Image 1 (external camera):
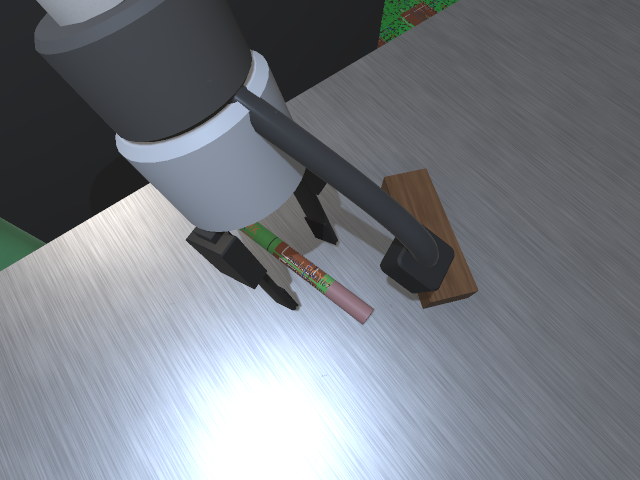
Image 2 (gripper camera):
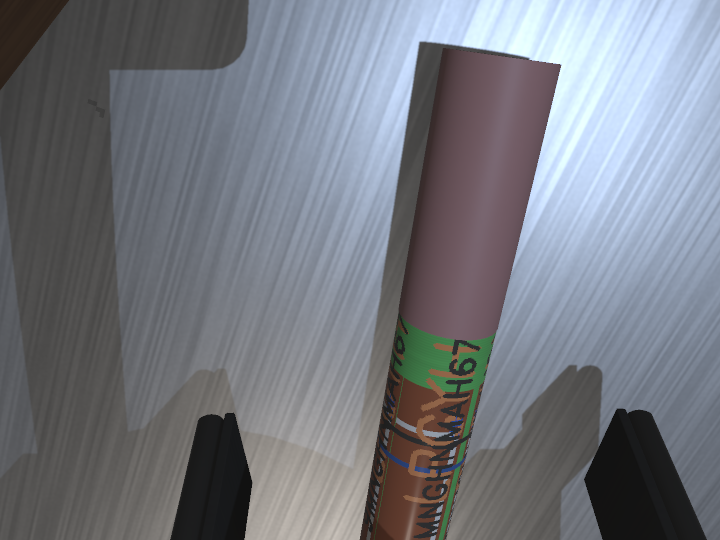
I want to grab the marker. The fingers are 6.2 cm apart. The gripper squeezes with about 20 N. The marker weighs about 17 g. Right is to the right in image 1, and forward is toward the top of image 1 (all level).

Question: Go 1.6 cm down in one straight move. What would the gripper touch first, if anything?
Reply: The table
